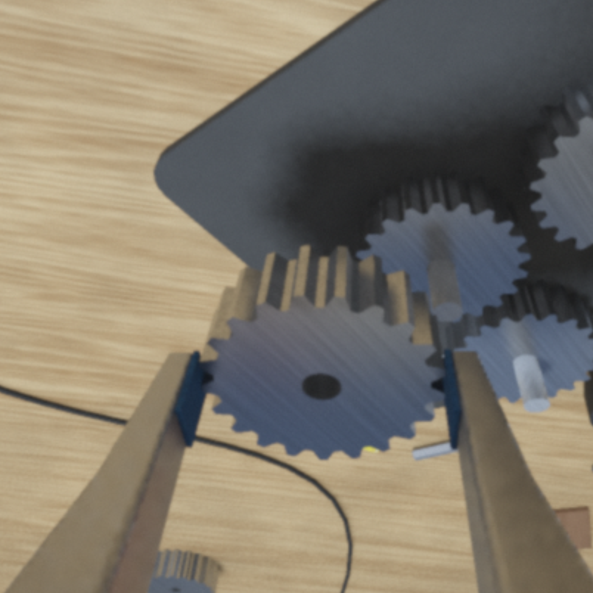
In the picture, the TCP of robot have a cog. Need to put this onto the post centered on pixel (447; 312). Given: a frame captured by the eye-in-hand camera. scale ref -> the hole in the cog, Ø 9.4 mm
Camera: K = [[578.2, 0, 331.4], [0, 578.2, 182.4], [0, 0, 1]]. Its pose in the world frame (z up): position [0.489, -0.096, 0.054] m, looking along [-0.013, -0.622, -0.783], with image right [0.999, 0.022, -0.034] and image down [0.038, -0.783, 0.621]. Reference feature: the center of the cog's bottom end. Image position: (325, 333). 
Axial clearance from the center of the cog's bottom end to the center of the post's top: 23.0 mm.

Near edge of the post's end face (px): (447, 302)
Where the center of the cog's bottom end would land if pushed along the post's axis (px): (329, 266)
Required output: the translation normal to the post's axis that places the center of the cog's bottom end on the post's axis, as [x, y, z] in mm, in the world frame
[36.4, -17.8, 0.0]
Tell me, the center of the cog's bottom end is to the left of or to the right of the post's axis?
Left
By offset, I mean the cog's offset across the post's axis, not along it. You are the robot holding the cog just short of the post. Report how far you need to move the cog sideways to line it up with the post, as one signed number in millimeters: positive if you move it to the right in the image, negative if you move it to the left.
+34 mm
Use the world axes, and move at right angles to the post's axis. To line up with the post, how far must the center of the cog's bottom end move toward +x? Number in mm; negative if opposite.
36
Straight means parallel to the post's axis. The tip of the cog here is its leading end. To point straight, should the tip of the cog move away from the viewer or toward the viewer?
toward
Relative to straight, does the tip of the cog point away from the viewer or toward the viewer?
away
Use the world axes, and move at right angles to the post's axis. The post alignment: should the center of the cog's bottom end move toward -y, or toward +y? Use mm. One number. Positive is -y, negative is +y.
18
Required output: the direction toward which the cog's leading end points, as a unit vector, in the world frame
[0.01, -0.11, -0.99]
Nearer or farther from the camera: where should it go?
farther
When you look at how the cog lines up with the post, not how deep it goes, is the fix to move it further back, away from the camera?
Yes
